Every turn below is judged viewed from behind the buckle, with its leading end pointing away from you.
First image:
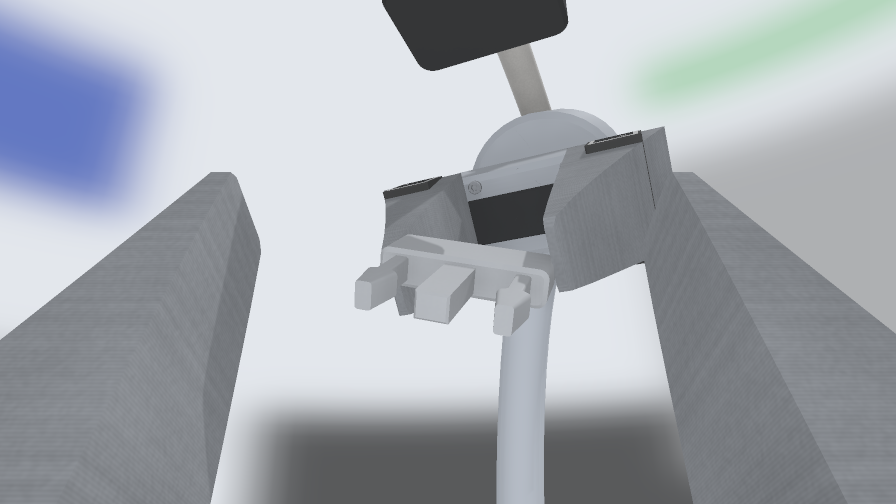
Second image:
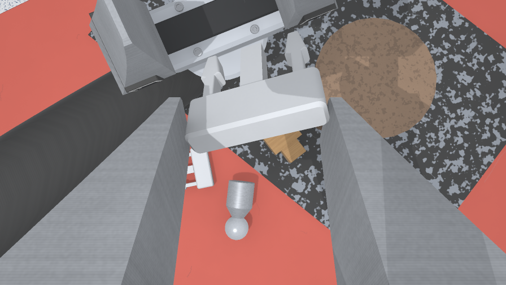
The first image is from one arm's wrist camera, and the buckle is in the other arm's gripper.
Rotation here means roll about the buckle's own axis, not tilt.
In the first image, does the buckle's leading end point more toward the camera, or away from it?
toward
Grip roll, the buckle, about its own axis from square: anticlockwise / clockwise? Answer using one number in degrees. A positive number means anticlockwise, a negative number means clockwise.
19
